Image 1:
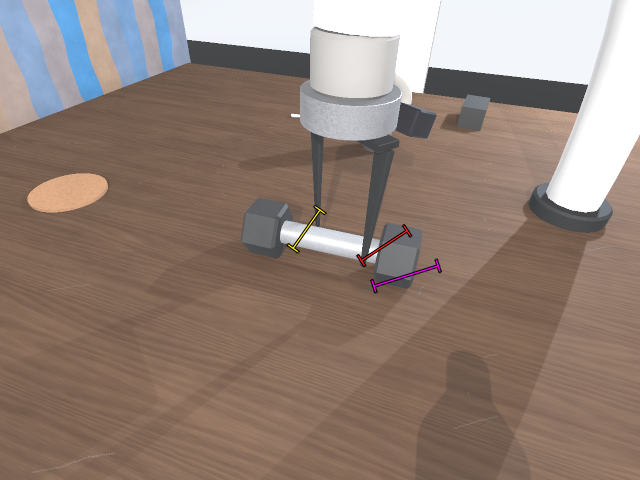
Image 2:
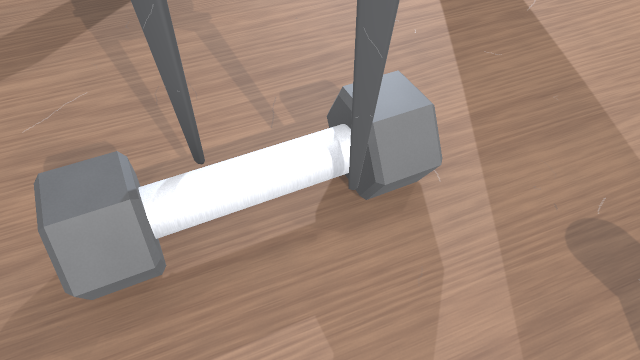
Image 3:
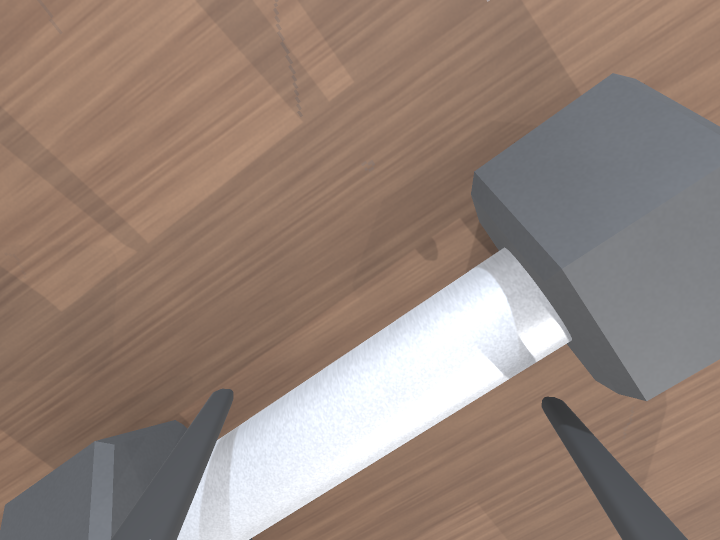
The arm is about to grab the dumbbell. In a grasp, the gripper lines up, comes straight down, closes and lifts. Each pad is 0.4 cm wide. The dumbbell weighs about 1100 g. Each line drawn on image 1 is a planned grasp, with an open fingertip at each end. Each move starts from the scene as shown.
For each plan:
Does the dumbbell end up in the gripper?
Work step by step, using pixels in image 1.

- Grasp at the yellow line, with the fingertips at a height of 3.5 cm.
Open fingertips: (293, 248) and (319, 210)
Way in: clear.
The fingers overlap it by 0.3 cm from their tips.
They meet a corner or a slope.
That's too steep for friction to hold.
Answer: No

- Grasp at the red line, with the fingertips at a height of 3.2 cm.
Open fingertips: (361, 260) and (407, 230)
Way in: clear.
The fingers overlap it by 2.0 cm from their tips.
They meet a corner or a slope.
That's too steep for friction to hold.
Answer: No
